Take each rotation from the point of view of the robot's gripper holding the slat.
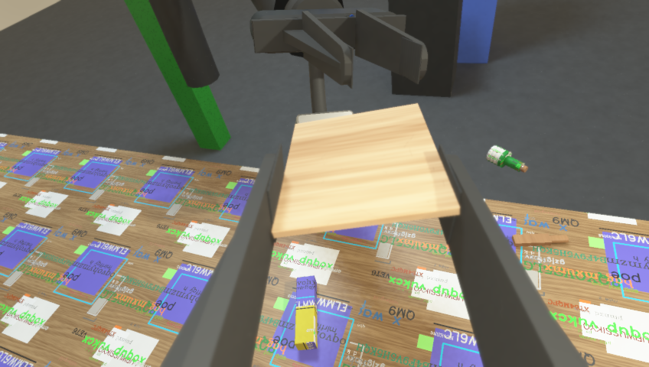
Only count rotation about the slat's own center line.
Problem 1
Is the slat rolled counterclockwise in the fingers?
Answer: yes
